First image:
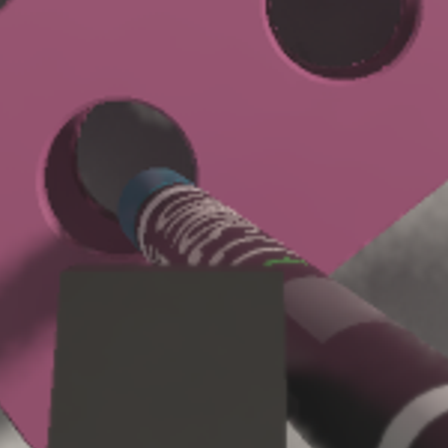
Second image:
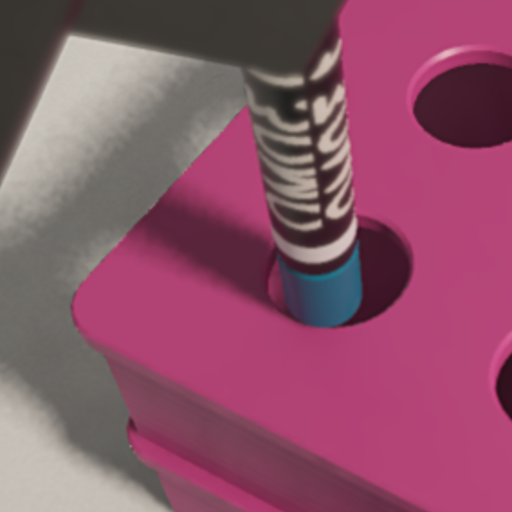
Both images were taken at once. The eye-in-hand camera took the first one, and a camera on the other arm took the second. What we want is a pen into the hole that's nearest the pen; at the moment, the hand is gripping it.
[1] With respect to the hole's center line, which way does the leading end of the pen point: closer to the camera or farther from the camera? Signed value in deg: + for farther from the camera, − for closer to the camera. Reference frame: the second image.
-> 13
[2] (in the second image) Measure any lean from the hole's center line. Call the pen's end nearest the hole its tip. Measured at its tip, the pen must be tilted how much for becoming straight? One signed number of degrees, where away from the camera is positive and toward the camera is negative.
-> -13°
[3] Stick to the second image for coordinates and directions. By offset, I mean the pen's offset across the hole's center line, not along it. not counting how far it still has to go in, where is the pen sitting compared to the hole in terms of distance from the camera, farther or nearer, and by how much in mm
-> nearer, 4 mm
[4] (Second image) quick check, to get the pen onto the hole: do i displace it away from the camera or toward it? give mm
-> away from the camera, 4 mm
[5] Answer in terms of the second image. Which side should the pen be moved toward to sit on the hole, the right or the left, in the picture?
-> right
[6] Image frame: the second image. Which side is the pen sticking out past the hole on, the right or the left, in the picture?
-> left
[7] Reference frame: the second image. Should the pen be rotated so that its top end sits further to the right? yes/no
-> no
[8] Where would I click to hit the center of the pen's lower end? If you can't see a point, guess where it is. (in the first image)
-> x=156, y=207
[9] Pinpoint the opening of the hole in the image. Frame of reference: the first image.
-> x=117, y=179
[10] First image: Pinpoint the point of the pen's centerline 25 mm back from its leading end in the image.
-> x=198, y=245
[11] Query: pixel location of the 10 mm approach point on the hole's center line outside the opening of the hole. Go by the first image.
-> x=105, y=192
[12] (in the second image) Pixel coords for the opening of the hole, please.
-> x=337, y=266
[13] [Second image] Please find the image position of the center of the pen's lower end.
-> x=323, y=296
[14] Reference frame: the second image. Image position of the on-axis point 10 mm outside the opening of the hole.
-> x=324, y=206
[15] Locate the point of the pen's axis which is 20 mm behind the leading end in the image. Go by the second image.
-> x=311, y=208
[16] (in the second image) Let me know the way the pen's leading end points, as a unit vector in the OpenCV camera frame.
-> [-0.09, 0.35, 0.93]
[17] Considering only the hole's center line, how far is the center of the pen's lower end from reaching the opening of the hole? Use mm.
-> 1 mm
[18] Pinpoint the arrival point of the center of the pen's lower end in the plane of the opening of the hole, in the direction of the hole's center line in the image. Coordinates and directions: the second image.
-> x=324, y=301
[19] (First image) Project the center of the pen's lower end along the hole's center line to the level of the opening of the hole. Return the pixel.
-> x=156, y=206
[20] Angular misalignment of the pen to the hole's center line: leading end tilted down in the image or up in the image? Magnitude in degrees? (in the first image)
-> 0°
